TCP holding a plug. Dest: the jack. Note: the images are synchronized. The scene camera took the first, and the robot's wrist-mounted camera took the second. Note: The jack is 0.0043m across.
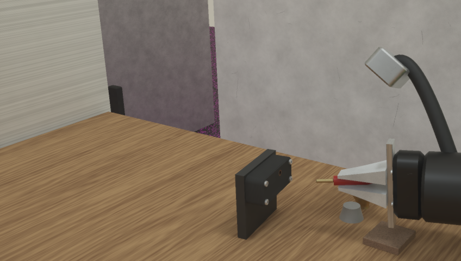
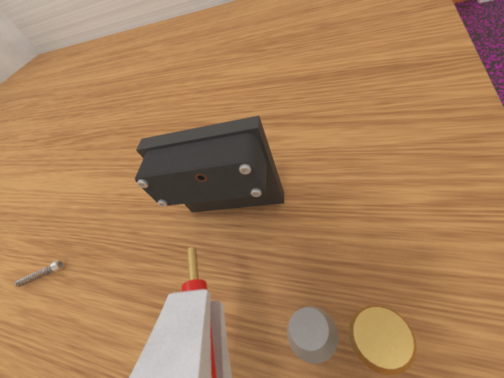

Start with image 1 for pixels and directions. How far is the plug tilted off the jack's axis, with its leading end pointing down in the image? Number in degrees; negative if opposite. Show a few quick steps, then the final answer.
Leading end at (316, 181)
30 mm back along its center line: (345, 180)
If it were straight, that would be at (344, 186)
The difference has a component of 6.0 px up in the image
At about 0.98 px/mm, that's 6.0 / 0.98 = 6.1 mm
Its tail end leans asin(6.1 / 30) = 12° that way, so its leading end points down in the image
=> 12
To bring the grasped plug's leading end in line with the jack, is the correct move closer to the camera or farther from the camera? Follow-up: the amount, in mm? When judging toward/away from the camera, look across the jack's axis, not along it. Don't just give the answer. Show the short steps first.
Image 1: leading end at (316, 181), jack at (280, 172)
Image 2: leading end at (191, 248), jack at (201, 177)
Let g be the gap along the axis, d the offset away from image 1's camera, and s the offset downward in image 1
s ≈ 1.9 mm
In image 1 it looks 38.1 mm out along the axis: 0.92 g + 0.38 d = 38.1
In image 2 it looks 3.5 mm across the axis (right is positive): 0.99 d + 0.13 s = 3.5
Solving: g = 40.1 mm, d = 3.3 mm
=> closer, 3.3 mm
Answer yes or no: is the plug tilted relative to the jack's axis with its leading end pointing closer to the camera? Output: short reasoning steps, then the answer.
If it were straight, the plug would be seen about 71° from end-on
It's seen about 87° from end-on
Its tail end leans 87 - 71 = 16° farther from the camera, so its leading end points closer to the camera
=> yes
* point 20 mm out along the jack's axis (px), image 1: (297, 175)
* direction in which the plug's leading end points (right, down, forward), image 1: [-0.98, 0.04, 0.20]
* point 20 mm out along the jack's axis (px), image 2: (193, 208)
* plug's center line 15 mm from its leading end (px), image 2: (193, 278)
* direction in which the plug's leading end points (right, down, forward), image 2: [-0.22, -0.68, 0.70]
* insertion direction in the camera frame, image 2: [0.07, -0.80, 0.59]
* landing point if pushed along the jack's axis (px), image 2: (206, 180)
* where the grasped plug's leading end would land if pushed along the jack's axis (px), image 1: (280, 174)
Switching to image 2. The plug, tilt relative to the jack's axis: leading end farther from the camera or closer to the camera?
farther
